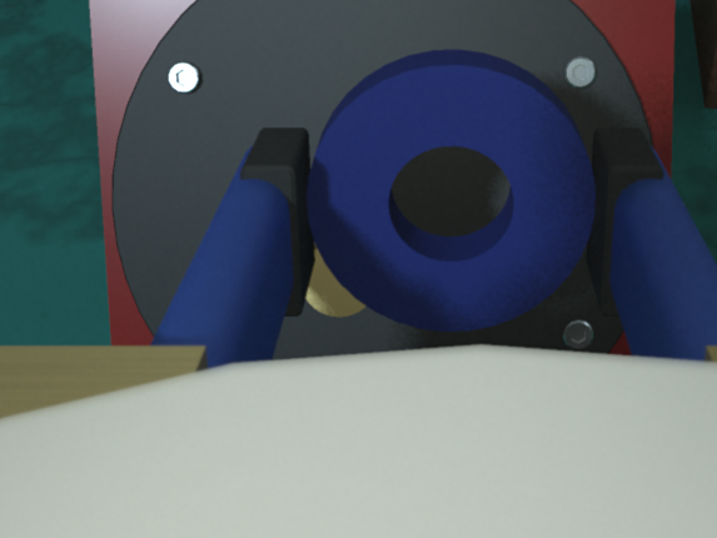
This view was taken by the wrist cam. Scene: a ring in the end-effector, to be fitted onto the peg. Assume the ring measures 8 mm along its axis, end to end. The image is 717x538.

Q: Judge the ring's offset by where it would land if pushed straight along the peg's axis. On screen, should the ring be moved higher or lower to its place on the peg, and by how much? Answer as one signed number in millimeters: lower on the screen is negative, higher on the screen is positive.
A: -16 mm

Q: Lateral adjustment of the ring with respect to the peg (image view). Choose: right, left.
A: Left

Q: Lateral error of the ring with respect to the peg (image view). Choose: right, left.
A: Right

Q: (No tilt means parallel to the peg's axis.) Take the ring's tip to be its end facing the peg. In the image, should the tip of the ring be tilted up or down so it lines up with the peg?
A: down

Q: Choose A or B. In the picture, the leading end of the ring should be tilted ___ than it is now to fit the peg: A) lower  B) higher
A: A
